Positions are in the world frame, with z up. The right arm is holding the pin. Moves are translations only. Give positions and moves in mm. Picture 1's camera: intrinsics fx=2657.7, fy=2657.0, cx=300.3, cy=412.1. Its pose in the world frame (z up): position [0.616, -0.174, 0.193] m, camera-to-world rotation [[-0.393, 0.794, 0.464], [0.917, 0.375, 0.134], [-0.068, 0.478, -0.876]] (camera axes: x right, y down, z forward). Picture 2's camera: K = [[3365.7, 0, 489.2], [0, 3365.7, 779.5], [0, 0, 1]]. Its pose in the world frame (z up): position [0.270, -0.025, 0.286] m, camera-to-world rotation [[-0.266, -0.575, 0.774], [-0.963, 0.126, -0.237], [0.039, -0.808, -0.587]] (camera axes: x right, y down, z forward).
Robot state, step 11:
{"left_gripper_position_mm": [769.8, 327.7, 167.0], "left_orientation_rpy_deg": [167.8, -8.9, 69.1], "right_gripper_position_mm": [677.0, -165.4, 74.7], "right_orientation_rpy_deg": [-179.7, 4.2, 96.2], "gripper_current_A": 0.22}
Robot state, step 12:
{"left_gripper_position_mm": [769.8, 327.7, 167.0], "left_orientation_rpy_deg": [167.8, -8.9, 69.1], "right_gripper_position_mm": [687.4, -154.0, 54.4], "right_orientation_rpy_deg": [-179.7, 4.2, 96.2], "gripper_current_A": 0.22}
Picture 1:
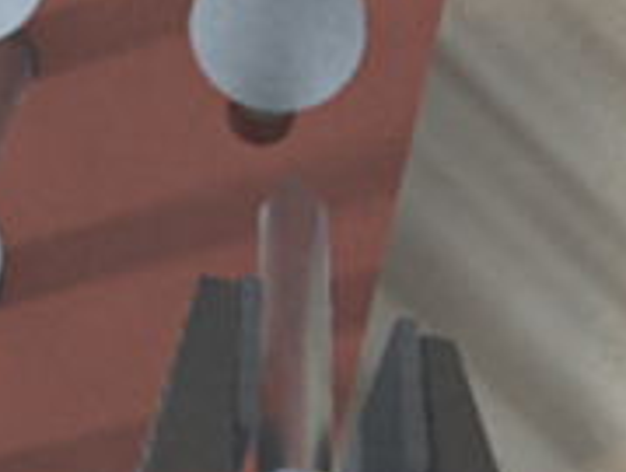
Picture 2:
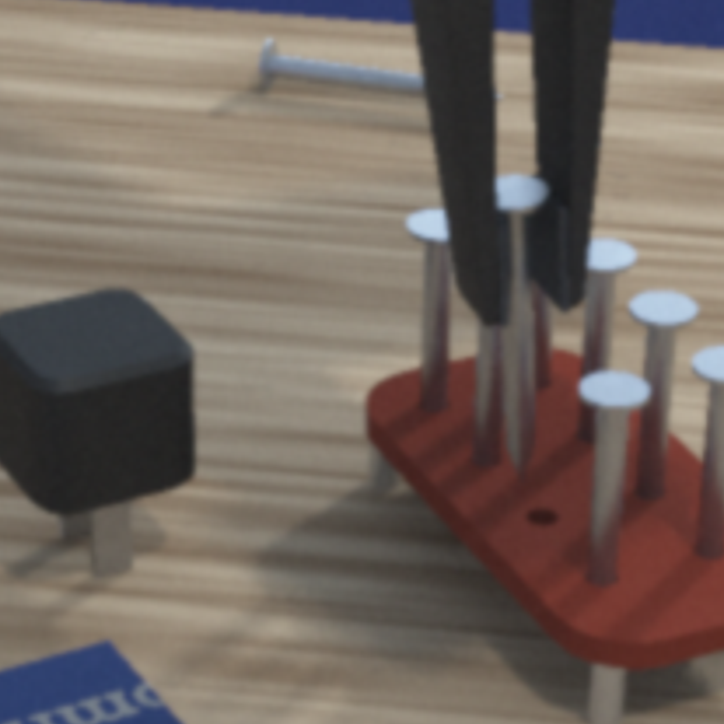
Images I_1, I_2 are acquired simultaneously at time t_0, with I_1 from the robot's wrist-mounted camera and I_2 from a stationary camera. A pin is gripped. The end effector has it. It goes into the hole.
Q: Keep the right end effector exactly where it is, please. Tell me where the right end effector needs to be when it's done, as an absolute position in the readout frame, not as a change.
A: [687.4, -154.0, 54.4]
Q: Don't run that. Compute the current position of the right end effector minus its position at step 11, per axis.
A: [10.4, 11.4, -20.3]
